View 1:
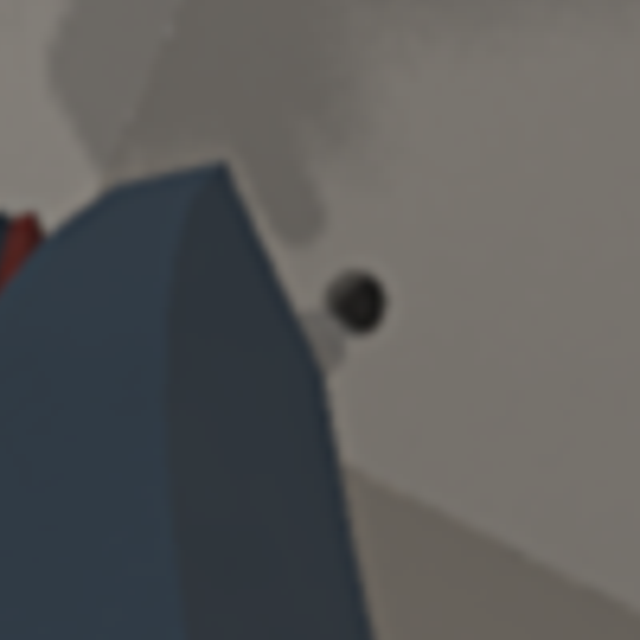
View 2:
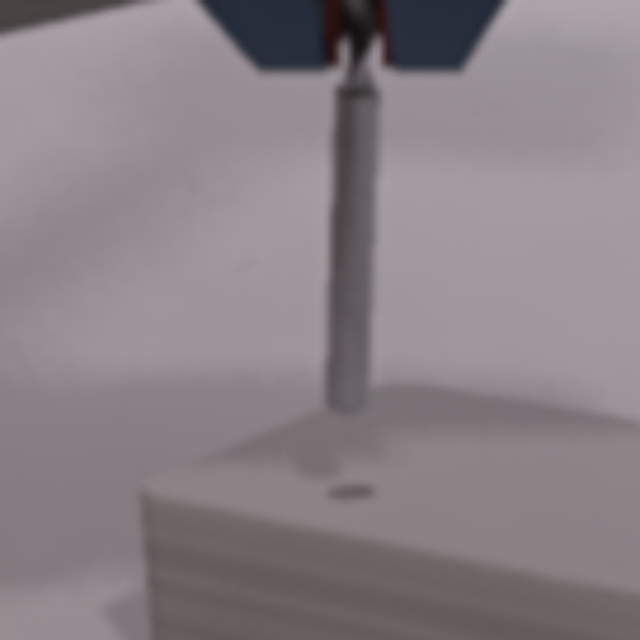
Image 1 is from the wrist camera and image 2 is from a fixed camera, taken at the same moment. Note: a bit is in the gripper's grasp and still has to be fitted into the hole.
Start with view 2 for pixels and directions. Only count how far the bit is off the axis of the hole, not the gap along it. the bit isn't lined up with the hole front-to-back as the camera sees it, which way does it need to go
back, away from the camera

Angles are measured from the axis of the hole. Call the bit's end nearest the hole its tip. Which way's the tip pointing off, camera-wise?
Away from the camera.

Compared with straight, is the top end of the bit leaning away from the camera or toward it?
Toward

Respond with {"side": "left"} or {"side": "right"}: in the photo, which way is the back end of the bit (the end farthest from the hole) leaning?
{"side": "right"}
